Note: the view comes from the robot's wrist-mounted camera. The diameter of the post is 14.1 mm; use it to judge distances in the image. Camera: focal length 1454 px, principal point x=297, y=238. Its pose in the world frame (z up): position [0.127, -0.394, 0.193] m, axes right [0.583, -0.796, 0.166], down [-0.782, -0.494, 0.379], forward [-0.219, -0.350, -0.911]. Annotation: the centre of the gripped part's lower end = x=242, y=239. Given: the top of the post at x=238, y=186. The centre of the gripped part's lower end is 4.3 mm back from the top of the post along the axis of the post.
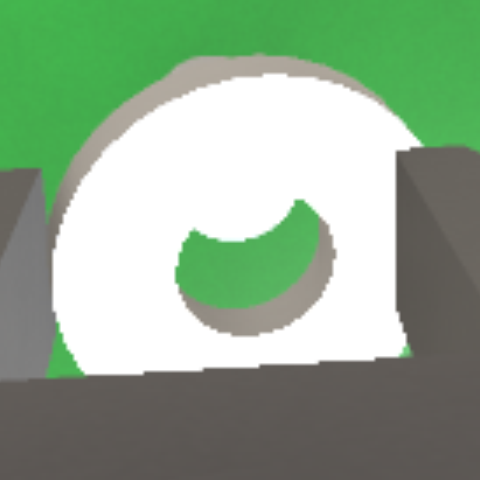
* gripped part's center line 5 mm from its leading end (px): x=254, y=262
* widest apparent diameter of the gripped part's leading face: 393 px
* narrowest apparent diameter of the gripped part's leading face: 335 px
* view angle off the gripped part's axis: 31°
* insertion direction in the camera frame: [-0.17, -0.38, 0.91]
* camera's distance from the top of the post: 15.4 cm
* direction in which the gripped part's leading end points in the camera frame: [-0.27, -0.46, 0.85]
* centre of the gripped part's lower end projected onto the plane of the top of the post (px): x=237, y=224
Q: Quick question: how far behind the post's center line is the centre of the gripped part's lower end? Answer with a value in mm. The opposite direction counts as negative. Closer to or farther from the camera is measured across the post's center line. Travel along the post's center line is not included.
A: +4
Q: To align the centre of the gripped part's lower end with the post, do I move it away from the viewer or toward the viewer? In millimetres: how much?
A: 4 mm toward
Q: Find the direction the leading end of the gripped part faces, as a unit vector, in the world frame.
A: [0.02, 0.14, -0.99]
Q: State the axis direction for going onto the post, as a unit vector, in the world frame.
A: [0.00, 0.00, -1.00]
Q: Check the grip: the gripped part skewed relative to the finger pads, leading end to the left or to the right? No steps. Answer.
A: left
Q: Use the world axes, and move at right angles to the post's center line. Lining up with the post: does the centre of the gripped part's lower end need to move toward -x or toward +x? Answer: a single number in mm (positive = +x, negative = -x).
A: +4
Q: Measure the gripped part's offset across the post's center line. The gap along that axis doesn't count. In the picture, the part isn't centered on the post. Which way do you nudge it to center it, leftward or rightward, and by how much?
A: Rightward, 1 mm
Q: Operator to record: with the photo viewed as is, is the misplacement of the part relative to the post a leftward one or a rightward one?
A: Leftward
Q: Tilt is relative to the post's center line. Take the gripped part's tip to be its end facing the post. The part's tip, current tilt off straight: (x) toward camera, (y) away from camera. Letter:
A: x
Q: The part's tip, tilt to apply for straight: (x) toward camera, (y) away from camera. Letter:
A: y
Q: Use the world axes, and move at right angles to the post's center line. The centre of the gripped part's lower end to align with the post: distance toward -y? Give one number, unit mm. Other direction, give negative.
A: -2
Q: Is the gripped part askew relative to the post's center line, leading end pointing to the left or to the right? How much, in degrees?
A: 4° left
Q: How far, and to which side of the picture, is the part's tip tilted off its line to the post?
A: 4° to the left
